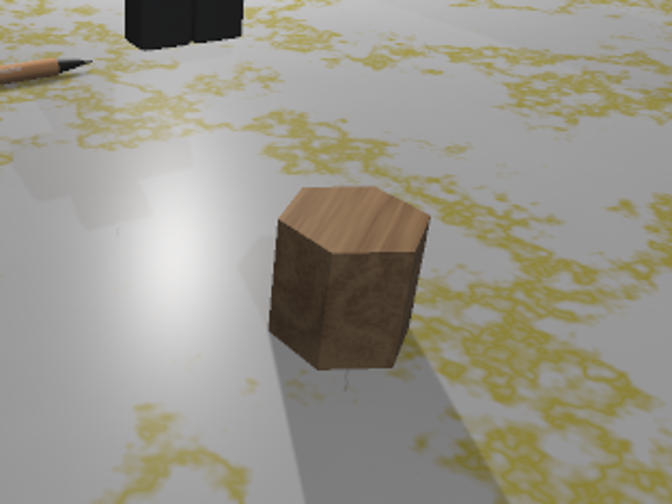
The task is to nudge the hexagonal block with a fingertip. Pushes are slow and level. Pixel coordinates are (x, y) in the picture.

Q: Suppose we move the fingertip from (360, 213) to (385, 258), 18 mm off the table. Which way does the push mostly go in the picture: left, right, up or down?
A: down

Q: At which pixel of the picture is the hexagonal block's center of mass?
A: (346, 275)

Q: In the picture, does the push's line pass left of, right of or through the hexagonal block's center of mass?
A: Right of it

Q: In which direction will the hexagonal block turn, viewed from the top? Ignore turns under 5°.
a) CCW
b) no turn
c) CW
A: c
